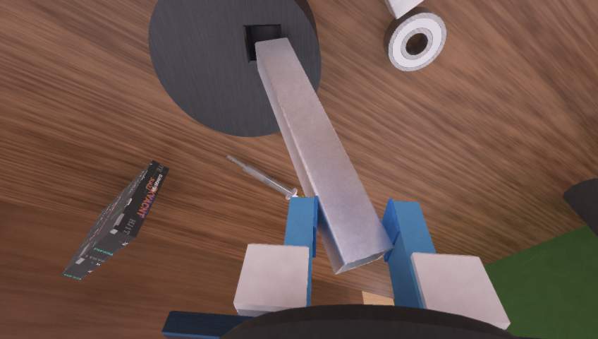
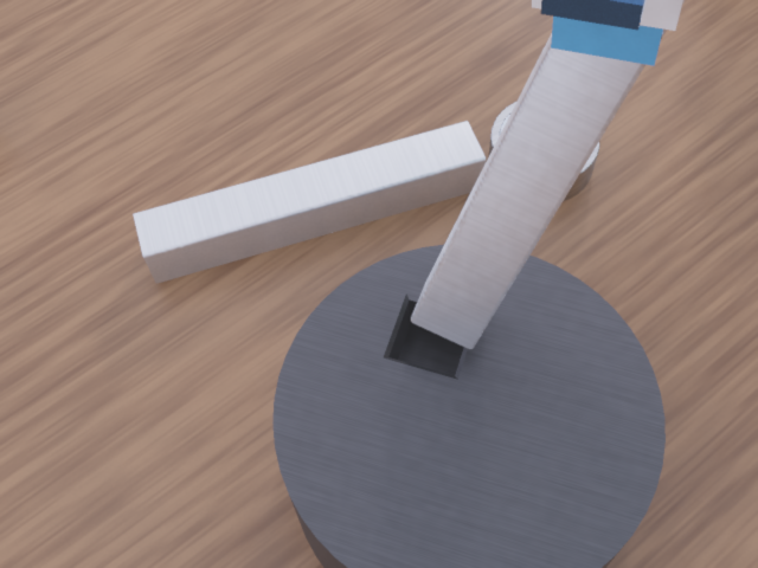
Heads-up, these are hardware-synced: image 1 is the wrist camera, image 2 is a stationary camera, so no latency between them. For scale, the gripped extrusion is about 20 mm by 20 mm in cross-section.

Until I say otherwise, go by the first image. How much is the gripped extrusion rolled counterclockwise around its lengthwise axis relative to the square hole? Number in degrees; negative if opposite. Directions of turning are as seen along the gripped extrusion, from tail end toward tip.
-2
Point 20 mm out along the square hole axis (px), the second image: (432, 303)
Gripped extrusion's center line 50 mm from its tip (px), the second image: (517, 190)
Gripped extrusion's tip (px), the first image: (272, 55)
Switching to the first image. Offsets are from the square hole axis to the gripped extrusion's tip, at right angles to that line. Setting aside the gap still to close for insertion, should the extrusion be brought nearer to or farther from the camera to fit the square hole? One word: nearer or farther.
nearer
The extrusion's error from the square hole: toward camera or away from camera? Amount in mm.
Away from camera, 1.9 mm.
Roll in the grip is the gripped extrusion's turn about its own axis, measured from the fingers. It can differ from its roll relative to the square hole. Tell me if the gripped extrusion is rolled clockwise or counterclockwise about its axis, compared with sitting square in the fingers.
Clockwise
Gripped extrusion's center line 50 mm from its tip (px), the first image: (297, 113)
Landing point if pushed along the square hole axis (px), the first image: (273, 51)
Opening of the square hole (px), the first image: (263, 44)
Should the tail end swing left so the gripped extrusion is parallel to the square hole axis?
Yes
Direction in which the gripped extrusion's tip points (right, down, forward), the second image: [-0.29, 0.65, 0.70]
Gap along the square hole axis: 6.5 mm
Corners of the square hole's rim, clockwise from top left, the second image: (409, 297), (473, 315), (455, 374), (388, 355)
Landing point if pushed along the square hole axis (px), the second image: (448, 323)
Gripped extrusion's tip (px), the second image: (449, 313)
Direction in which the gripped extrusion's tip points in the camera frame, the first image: [-0.31, -0.82, 0.48]
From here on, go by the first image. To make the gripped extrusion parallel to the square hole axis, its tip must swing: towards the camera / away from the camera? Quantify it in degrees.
Away, 8°
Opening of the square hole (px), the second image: (431, 335)
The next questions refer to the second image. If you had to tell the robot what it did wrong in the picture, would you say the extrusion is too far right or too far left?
I'd say it's too far right.
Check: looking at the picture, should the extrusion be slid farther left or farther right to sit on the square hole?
Farther left
